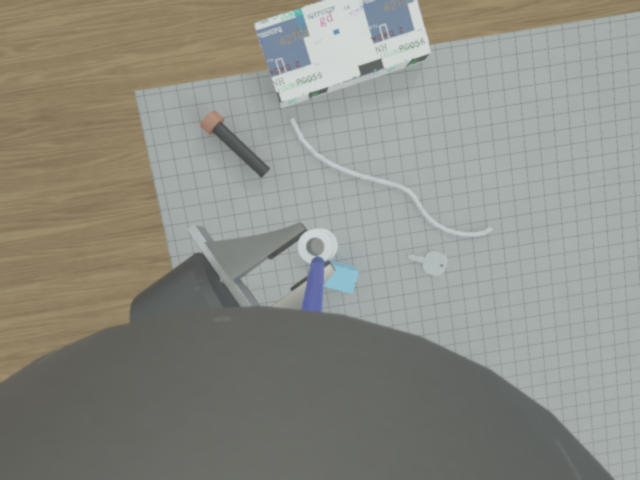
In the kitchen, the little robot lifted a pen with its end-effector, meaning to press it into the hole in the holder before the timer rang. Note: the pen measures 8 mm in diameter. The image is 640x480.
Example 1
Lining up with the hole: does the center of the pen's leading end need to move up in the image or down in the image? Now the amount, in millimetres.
up, 8.9 mm
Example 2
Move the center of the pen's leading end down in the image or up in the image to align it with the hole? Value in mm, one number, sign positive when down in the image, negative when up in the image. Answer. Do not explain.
-8.9
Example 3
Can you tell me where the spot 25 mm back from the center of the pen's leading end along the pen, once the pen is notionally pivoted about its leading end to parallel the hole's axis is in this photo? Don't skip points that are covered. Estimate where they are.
(313, 265)
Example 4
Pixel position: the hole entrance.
(315, 246)
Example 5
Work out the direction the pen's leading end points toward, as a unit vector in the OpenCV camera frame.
[0.02, -0.18, 0.98]
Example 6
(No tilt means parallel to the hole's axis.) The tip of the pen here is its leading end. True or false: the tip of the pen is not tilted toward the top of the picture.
False
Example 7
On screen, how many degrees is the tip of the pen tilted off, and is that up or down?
10°, up
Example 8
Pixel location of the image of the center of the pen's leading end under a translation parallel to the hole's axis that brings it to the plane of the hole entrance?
(317, 262)
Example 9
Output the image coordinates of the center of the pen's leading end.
(317, 262)
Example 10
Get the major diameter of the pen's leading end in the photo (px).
11 px
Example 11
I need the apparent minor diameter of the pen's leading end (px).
10 px
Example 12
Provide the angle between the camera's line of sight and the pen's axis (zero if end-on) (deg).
14°
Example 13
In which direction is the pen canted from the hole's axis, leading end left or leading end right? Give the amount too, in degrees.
left, 3°
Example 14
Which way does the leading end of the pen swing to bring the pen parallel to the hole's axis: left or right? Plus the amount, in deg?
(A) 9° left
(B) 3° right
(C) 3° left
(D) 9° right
B
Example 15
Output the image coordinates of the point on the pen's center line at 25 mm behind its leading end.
(316, 274)
